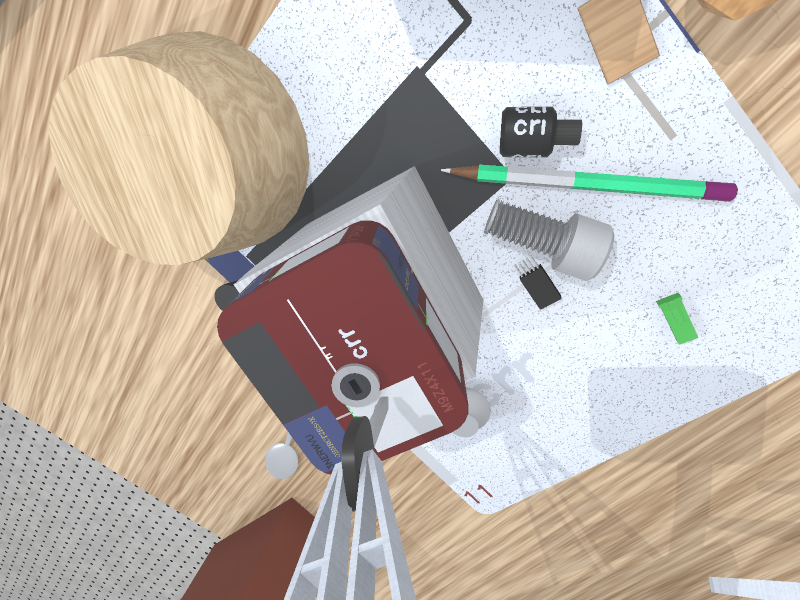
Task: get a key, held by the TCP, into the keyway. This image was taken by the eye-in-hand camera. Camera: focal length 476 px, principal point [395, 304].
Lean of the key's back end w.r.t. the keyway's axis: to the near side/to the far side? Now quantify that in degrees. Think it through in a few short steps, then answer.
Leading end at [385, 398]
50 mm back along its center line: [355, 473]
If it were straight, that would be at [371, 502]
The difference has a component of 22.8 px to the near side
At about 2.9 px/mm, that's 22.8 / 2.9 = 7.9 mm
Its back end leans asin(7.9 / 50) = 9° that way, so its leading end points to the far side
Final answer: near side, 9°
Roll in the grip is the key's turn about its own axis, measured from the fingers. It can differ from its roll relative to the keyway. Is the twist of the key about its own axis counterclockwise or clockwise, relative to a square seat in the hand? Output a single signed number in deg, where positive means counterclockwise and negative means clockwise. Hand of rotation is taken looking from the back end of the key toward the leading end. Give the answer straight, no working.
-21
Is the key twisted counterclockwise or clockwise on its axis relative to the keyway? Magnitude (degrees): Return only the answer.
clockwise, 21°
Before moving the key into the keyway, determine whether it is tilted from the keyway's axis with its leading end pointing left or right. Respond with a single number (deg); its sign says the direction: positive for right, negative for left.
+6
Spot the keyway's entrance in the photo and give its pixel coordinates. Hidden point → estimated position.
[355, 386]
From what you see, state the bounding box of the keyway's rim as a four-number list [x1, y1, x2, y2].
[347, 378, 362, 394]
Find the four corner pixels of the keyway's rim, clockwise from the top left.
[347, 381], [354, 378], [362, 392], [356, 394]
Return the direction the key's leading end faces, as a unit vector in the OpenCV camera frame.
[0.14, -0.20, 0.97]
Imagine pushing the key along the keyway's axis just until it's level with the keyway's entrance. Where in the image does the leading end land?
[386, 389]
